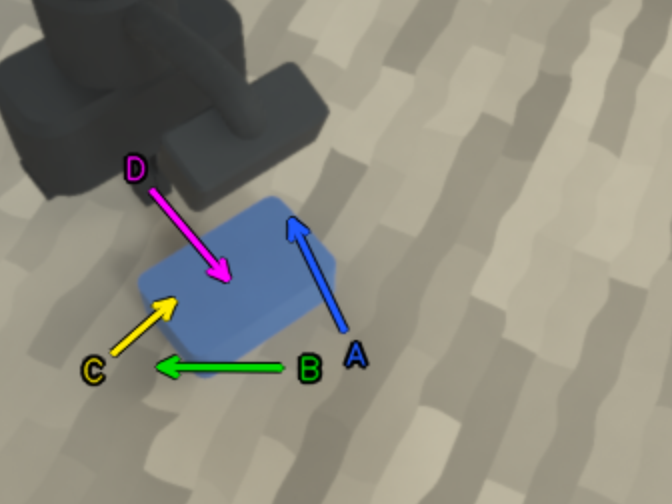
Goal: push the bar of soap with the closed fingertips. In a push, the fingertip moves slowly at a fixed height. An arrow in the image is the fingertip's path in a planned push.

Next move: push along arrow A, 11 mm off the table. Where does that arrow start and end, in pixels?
From [343, 329] to [291, 221]

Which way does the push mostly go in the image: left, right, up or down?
up

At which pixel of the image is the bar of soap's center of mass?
[239, 285]

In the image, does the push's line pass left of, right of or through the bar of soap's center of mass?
Right of it

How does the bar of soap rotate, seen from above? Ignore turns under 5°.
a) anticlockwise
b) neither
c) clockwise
a
